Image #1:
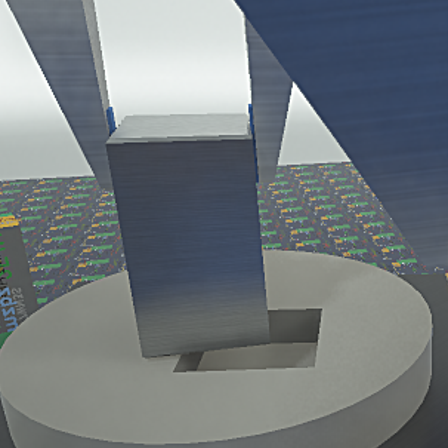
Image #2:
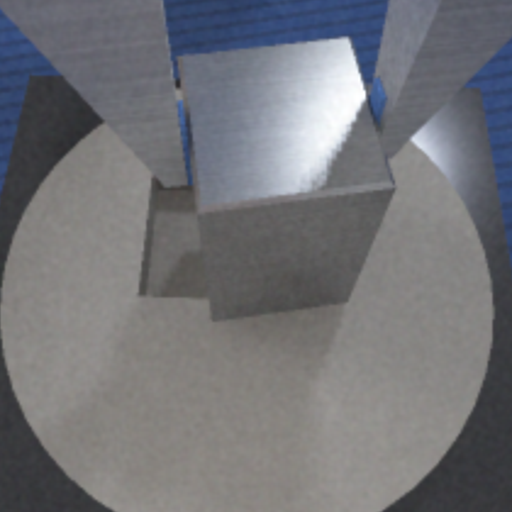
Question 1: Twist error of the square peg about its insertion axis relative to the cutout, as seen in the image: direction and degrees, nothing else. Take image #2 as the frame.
counterclockwise 10°
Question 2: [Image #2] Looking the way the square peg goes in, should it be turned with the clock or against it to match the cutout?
With it
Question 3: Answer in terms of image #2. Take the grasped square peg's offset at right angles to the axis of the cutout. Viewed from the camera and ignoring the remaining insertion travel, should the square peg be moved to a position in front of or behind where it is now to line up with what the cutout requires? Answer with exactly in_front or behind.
behind
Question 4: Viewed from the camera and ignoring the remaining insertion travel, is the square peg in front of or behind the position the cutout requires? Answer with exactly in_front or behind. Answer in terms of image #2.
in_front
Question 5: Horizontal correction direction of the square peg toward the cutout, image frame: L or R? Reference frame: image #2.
L
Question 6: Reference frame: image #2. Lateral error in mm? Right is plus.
16 mm
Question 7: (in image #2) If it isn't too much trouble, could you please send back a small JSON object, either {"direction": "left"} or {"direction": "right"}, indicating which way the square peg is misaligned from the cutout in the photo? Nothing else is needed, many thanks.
{"direction": "right"}
